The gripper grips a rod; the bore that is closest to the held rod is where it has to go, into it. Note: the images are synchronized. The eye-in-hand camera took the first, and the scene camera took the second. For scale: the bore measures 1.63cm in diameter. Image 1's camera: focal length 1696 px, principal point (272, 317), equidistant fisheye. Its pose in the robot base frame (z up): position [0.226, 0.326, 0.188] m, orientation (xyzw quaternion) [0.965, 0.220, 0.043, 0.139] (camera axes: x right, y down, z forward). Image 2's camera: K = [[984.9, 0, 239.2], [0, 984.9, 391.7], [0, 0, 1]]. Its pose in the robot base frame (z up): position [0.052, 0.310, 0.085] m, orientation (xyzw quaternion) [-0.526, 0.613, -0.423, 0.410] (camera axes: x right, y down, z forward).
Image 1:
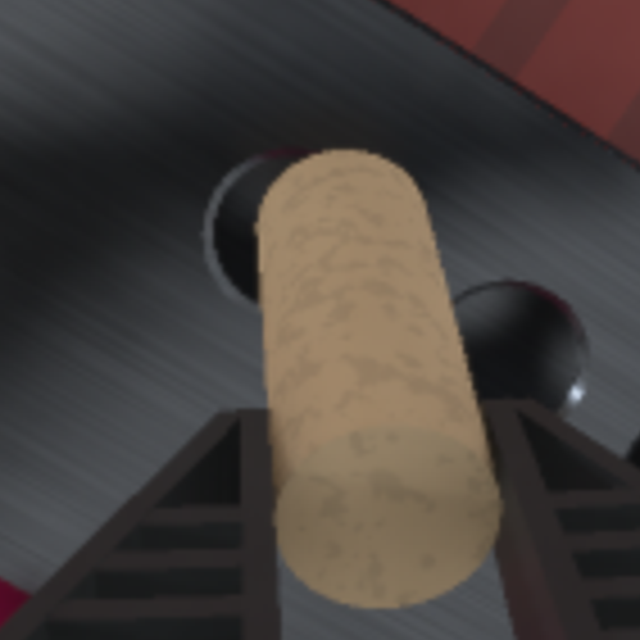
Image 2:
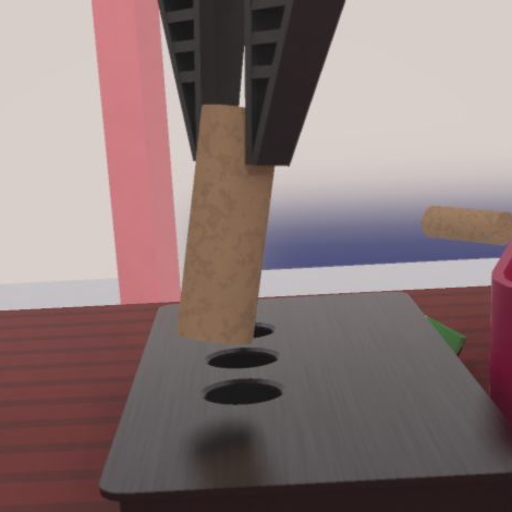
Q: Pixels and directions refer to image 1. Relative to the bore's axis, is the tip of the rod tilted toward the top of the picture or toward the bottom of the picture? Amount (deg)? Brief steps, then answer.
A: Tip at (342, 228)
30 mm back along its center line: (369, 398)
If it were straight, that would be at (366, 320)
The difference has a component of 80.9 px toward the bottom of the picture
At about 12.27 px/mm, that's 80.9 / 12.27 = 6.6 mm
Its rear end leans asin(6.6 / 30) = 13° that way, so its tip points toward the top of the picture
=> 13 degrees up

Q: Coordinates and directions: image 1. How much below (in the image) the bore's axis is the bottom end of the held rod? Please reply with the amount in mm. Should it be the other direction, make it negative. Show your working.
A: Tip at (342, 228), bore at (293, 236)
Gap along the axis ≈ 11.5 mm
Pushed straight in, it lands at (335, 201)
Its miss has a component of 34.9 px toward the top of the picture
Scale that way ≈ 9.68 px/mm
Offset = 34.9 / 9.68 = 3.6 mm
=> -3.6

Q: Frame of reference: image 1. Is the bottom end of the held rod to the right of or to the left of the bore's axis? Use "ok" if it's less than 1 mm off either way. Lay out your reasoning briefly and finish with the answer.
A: Tip at (342, 228), bore at (293, 236)
Gap along the axis ≈ 11.5 mm
Pushed straight in, it lands at (335, 201)
Its miss has a component of 42.1 px to the right
Scale that way ≈ 9.94 px/mm
Offset = 42.1 / 9.94 = 4.2 mm
=> right

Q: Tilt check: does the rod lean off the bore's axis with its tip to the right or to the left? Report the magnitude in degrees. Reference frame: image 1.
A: 1 degree left

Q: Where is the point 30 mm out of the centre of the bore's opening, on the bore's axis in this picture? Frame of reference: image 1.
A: (305, 322)

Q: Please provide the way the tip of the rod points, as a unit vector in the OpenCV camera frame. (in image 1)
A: [-0.03, -0.49, 0.87]

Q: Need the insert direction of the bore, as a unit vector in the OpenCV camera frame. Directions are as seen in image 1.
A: [-0.02, -0.29, 0.96]

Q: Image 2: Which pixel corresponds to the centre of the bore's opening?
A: (243, 391)

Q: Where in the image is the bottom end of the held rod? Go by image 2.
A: (214, 337)

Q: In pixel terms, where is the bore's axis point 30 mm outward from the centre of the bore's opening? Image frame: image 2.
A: (234, 249)

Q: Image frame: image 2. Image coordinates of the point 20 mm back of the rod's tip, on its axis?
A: (226, 241)

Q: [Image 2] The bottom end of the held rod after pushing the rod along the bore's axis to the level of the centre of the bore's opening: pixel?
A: (218, 390)
